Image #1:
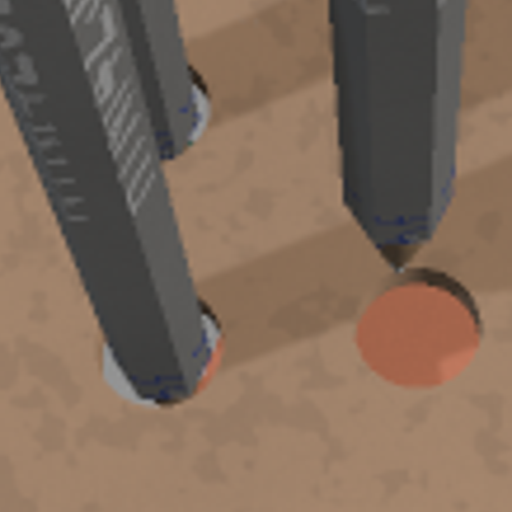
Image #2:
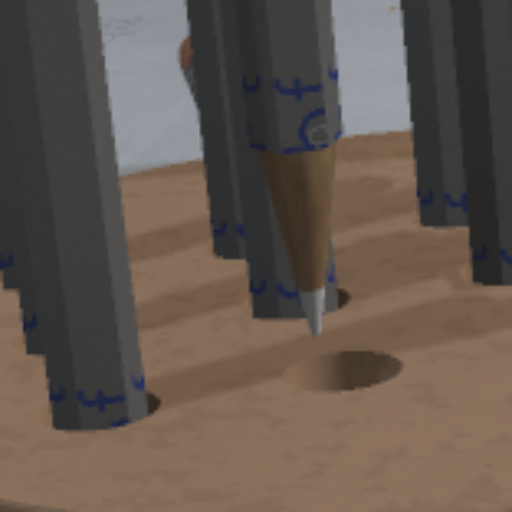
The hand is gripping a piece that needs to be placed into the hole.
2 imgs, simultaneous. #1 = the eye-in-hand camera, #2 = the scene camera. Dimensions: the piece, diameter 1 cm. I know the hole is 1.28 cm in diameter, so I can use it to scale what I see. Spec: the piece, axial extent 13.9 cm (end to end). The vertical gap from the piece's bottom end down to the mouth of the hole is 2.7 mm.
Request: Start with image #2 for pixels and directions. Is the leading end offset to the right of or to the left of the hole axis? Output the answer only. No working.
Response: left
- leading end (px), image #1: (398, 269)
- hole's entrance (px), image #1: (417, 327)
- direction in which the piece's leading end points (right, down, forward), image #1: [0.00, 0.24, 0.97]
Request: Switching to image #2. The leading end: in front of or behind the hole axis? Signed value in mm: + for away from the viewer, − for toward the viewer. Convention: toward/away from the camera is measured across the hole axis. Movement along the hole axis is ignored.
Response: 5.0
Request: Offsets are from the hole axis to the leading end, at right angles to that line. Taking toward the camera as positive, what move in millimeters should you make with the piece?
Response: 5.0 mm
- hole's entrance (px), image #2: (342, 371)
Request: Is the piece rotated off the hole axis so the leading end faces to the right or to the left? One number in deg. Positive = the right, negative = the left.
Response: 0
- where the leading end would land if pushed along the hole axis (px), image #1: (398, 277)
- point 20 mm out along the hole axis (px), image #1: (419, 260)
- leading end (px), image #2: (315, 334)
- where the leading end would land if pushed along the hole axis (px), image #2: (318, 358)
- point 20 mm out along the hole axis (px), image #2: (324, 188)
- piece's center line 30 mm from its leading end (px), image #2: (288, 62)
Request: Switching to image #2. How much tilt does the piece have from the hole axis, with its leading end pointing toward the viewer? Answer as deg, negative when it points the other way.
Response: -2
